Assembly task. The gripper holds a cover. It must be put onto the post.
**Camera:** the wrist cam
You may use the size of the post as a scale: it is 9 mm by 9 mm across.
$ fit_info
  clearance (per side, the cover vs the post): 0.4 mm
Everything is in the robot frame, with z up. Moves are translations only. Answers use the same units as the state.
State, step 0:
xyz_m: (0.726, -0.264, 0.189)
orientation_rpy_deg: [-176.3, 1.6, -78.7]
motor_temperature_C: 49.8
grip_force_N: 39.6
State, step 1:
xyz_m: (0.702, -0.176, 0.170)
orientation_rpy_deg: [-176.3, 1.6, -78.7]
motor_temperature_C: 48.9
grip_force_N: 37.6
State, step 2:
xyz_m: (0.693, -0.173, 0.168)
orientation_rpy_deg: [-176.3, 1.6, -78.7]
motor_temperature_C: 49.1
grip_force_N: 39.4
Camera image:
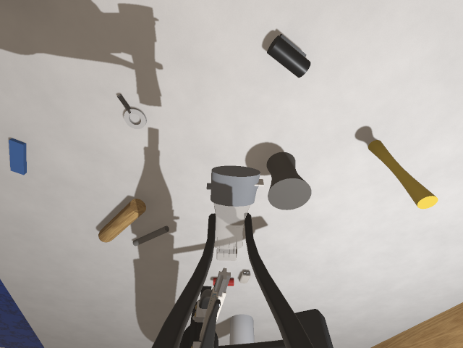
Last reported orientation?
[-176.3, 1.6, -78.7]

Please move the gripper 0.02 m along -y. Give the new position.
(0.693, -0.193, 0.168)

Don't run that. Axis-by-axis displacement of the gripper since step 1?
(-0.009, 0.003, -0.002)
